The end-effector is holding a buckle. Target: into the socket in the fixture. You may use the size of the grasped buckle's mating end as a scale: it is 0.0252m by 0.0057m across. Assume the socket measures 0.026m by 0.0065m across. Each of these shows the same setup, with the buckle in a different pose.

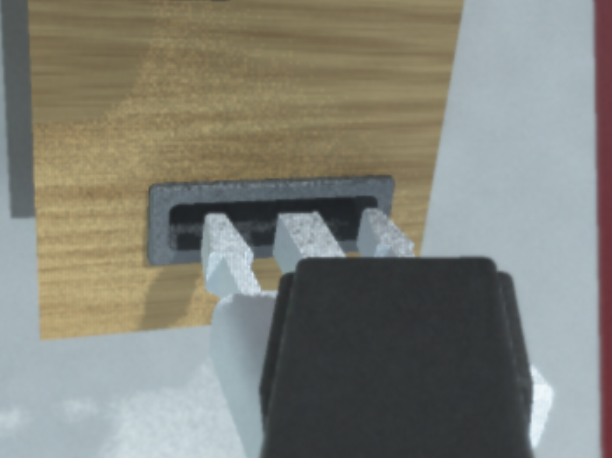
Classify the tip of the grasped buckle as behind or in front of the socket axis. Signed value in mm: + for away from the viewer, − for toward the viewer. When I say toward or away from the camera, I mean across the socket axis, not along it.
2
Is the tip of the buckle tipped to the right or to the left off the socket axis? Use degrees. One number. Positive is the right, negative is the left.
-3
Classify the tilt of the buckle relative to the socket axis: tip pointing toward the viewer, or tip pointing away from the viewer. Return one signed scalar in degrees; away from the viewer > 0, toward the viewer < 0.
-1
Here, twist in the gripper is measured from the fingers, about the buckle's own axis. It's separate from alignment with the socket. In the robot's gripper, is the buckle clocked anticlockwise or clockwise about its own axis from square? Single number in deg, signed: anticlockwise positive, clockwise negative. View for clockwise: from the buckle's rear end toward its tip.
-11
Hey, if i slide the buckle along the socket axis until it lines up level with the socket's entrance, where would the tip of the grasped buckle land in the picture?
(292, 227)
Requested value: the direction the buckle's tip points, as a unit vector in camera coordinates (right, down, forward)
[-0.40, -0.45, 0.80]

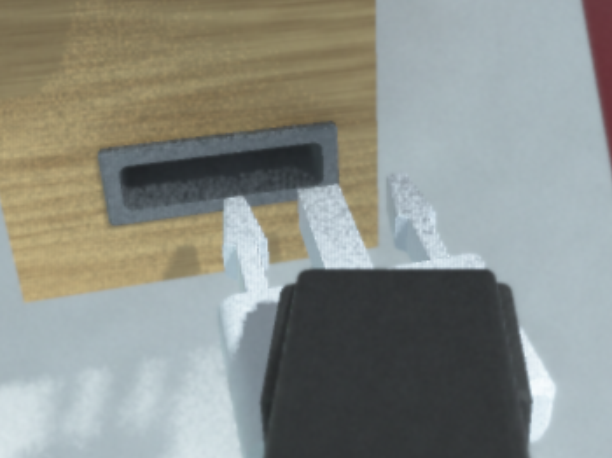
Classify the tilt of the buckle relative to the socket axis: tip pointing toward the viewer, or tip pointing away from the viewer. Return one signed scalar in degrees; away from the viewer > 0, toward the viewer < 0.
-6
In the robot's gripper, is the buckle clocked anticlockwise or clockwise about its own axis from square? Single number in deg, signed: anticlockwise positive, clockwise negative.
0
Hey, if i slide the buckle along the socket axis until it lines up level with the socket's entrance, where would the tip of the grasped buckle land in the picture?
(302, 164)
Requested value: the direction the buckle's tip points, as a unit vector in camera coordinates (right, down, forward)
[-0.30, -0.54, 0.78]
